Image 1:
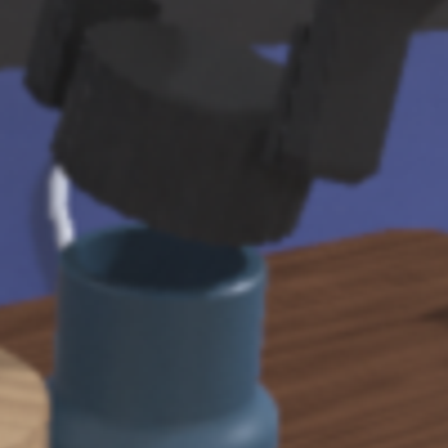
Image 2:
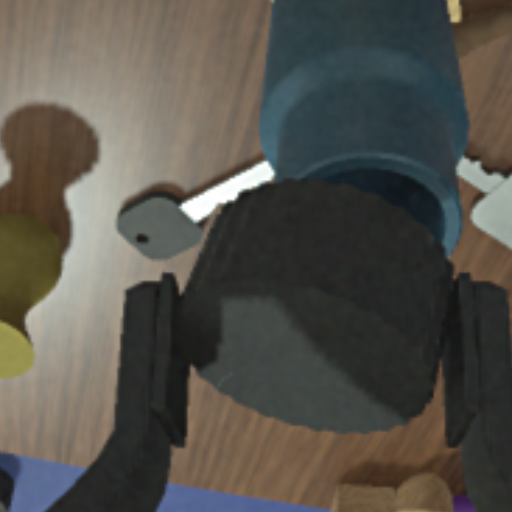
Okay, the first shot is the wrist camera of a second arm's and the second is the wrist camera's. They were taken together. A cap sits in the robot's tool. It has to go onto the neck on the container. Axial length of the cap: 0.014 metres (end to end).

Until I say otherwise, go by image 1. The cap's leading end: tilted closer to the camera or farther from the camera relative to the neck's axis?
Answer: Farther

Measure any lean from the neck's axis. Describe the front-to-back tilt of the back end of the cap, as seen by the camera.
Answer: Leaning toward the camera

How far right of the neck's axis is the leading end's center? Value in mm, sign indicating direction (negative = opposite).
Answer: 0.8

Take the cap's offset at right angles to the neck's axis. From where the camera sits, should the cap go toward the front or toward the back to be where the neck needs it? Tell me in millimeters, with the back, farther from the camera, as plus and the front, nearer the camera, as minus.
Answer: +6.5 mm

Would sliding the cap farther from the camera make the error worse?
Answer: No

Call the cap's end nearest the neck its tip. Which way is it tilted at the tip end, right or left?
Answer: left

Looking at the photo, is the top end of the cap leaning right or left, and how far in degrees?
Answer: Right, 15°

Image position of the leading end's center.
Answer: (174, 183)

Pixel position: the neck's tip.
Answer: (163, 256)

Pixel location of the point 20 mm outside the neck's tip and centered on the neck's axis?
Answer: (172, 100)

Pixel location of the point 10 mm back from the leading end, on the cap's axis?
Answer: (201, 107)

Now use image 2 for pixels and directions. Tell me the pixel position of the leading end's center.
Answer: (332, 267)

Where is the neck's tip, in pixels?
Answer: (367, 228)

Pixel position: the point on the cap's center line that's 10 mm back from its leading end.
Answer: (310, 333)

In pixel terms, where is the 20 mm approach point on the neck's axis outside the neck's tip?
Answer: (370, 344)

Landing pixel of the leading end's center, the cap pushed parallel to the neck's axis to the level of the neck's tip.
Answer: (332, 203)

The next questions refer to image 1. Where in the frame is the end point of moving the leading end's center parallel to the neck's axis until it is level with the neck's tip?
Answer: (169, 276)

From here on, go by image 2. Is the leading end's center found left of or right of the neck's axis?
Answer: Left

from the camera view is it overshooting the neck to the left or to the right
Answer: to the left

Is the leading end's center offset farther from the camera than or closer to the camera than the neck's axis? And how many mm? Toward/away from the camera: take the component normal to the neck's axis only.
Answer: Closer, 4.7 mm

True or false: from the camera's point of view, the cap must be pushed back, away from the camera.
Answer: True
